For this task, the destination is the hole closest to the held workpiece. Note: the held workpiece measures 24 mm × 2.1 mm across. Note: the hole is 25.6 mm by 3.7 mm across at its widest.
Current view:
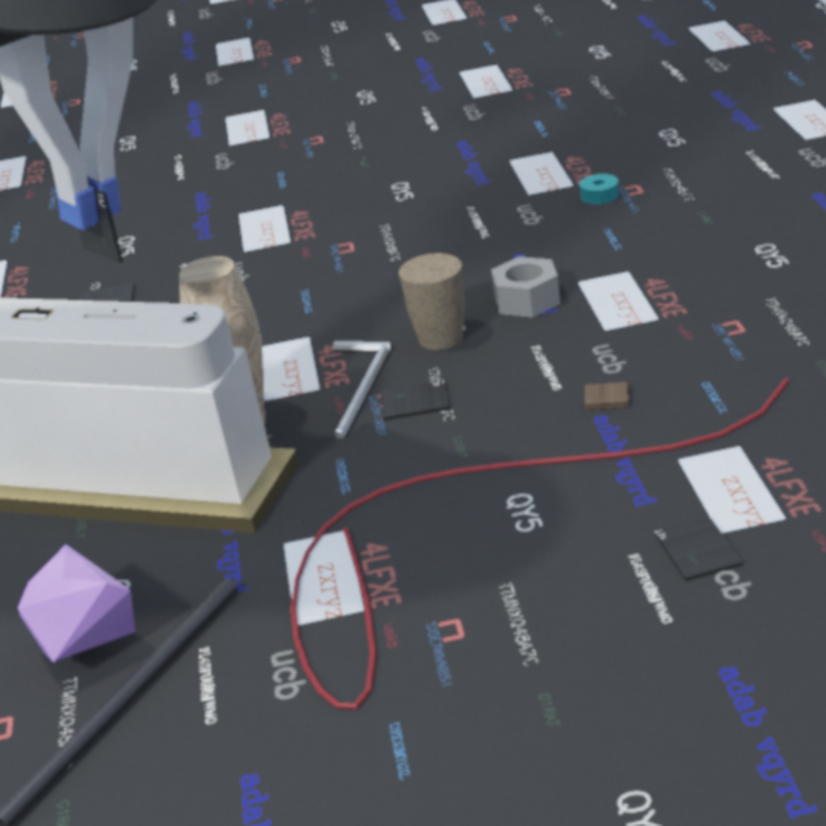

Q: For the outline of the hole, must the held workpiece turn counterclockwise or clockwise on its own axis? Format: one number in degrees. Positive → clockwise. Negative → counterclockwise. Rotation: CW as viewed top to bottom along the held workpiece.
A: -23
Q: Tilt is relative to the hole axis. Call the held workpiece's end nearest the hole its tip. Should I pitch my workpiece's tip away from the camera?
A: No.
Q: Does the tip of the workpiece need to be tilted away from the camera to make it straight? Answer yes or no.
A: no
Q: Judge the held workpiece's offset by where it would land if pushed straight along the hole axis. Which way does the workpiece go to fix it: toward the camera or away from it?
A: Away from the camera, 4 mm.
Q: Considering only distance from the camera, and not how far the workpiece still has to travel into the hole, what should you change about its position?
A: Move it farther from the camera
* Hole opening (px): [110, 316]
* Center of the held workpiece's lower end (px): [103, 254]
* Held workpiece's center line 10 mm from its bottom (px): [97, 233]
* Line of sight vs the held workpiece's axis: 63°
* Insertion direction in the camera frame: [0.14, 0.83, 0.55]
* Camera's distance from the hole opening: 64.3 cm
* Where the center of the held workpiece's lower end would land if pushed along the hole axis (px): [121, 317]
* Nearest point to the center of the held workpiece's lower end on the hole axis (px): [91, 254]
